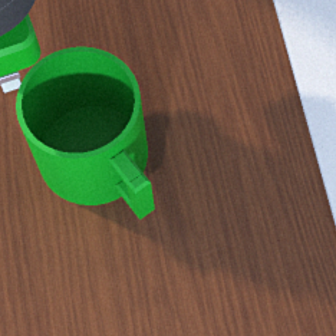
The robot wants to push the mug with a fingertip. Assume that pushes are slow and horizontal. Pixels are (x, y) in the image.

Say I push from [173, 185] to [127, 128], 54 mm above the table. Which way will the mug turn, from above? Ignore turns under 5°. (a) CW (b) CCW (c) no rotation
b
